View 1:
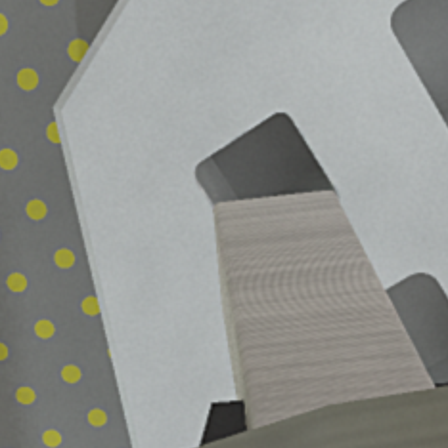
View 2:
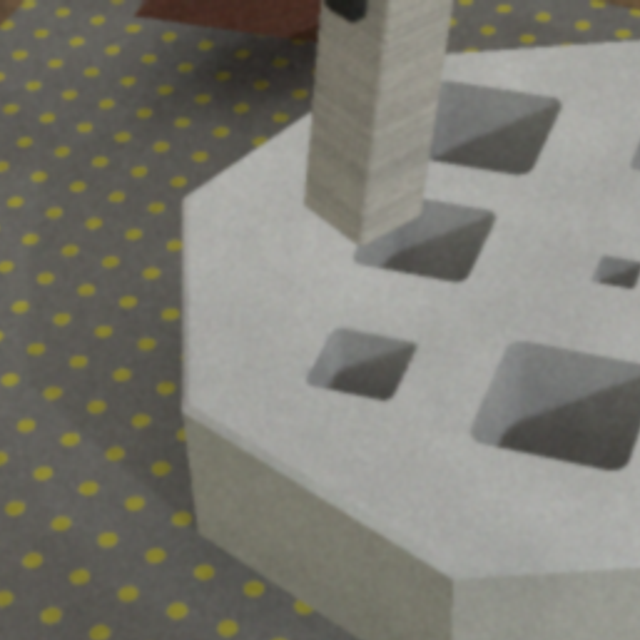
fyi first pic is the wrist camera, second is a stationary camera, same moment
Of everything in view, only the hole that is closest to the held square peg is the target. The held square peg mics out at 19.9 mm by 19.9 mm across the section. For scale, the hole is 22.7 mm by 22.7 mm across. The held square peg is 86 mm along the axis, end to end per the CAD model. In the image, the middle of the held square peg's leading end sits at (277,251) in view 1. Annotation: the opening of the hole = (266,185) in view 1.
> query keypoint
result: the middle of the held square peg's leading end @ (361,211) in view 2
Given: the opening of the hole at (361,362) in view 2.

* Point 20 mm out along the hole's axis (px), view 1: (268,207)
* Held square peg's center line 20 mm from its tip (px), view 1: (292,300)
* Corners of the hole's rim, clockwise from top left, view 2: (333,325), (419,341), (390,400), (303,382)
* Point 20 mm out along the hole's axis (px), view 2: (359,299)
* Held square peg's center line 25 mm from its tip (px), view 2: (372,120)
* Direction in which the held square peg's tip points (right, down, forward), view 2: [-0.06, 0.64, 0.77]
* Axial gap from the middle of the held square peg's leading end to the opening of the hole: 46.3 mm
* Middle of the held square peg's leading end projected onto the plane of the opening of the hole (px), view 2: (366,363)
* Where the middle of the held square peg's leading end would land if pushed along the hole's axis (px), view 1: (269,190)

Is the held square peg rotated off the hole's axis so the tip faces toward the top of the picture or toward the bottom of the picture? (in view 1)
Up

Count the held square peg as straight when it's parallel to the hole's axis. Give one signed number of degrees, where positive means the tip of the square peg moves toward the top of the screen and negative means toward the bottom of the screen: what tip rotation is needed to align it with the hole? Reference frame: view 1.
-5.3

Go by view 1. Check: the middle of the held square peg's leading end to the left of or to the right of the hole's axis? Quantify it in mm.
Right, 0.8 mm

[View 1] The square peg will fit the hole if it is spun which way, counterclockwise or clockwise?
counterclockwise

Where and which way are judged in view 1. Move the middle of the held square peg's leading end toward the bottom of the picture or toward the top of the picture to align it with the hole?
Up

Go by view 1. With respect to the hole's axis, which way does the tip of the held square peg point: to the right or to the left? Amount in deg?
Left, 4.8°

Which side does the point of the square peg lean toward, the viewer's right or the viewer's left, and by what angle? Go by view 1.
The viewer's left, 4.8°
